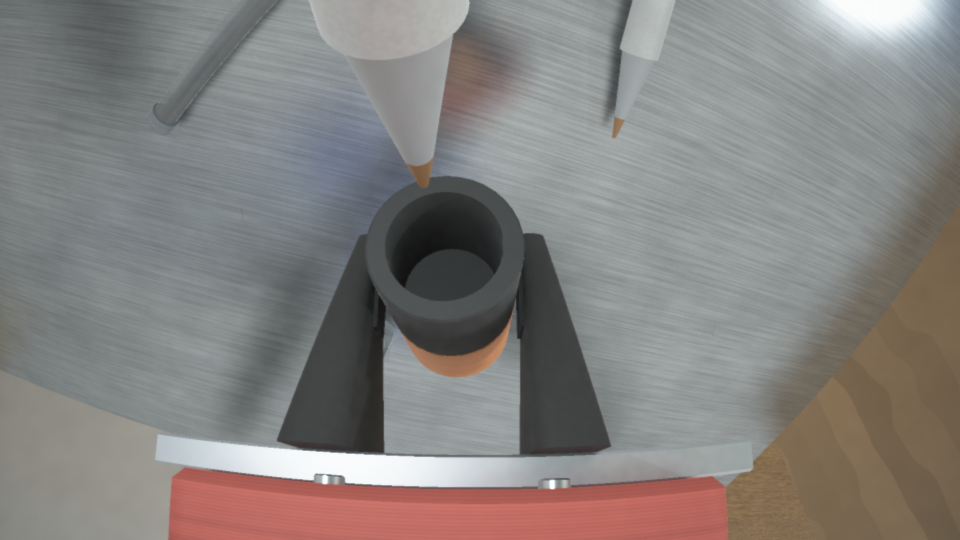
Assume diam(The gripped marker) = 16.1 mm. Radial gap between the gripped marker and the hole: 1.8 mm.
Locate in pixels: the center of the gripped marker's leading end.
(423, 184)

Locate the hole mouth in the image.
(443, 244)

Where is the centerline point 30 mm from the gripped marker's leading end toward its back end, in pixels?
(400, 54)

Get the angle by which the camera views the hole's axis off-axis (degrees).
24.1 degrees

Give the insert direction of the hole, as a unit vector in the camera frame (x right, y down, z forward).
[0.00, 0.36, 0.93]

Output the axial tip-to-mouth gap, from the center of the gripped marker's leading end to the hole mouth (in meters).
0.0046 m

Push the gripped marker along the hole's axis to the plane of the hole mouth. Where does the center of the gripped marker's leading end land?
(426, 197)

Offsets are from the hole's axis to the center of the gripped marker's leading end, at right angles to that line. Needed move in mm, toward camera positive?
9.1 mm

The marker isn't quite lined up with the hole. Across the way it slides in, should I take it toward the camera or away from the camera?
toward

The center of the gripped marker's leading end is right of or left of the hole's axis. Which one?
left

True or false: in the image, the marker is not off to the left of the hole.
False

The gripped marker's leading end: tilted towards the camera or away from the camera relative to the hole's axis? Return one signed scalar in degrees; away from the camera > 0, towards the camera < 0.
0.0
